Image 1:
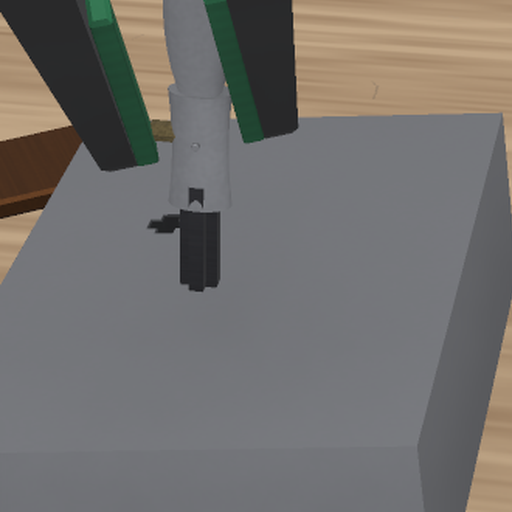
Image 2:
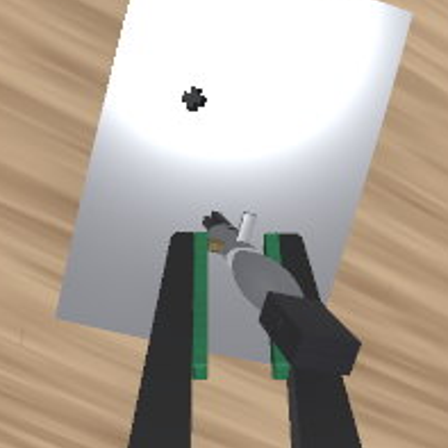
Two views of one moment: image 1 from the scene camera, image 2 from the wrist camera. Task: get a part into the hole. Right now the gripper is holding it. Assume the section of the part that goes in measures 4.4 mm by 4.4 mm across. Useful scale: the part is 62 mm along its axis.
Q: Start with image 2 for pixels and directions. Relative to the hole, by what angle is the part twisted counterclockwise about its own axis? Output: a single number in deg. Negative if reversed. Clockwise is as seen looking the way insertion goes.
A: -1

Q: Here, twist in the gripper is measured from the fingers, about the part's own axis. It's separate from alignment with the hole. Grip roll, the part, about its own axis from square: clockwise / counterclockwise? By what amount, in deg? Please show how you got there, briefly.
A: Across its tip, its midline runs from (210, 231) to (216, 211)
Square in the fingers, that would run from (213, 232) to (213, 211)
So it's rolled about 16° clockwise
Answer: 16° clockwise

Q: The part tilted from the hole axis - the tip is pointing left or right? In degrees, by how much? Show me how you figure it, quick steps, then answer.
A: Tip at (213, 221)
50 mm back along its center line: (294, 316)
If it were straight, that would be at (249, 309)
The difference has a component of 45.8 px right
At about 7.29 px/mm, that's 45.8 / 7.29 = 6.3 mm
Its tail end leans asin(6.3 / 50) = 7° that way, so its tip points left
Answer: 7° left

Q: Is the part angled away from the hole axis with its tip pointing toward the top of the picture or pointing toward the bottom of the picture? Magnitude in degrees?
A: 2° up

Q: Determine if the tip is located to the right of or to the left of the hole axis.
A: Right

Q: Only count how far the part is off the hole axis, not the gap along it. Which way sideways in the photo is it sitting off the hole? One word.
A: right

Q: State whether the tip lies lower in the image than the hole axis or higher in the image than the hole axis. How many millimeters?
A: 24.2 mm lower

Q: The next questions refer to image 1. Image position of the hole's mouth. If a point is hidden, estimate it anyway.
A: (168, 223)

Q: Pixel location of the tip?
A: (200, 282)

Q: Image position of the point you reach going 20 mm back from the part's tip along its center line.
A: (200, 131)

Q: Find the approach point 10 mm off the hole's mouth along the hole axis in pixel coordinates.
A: (157, 153)

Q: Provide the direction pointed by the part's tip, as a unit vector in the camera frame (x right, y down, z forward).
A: [-0.09, 0.90, 0.43]

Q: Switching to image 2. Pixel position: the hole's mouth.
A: (194, 99)

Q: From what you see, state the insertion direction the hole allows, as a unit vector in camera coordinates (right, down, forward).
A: [-0.09, -0.25, 0.96]

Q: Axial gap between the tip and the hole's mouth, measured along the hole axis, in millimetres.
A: 4.1 mm

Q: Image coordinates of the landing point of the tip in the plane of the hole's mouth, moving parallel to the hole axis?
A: (211, 217)

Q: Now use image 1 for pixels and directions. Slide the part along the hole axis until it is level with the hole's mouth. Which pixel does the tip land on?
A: (204, 312)
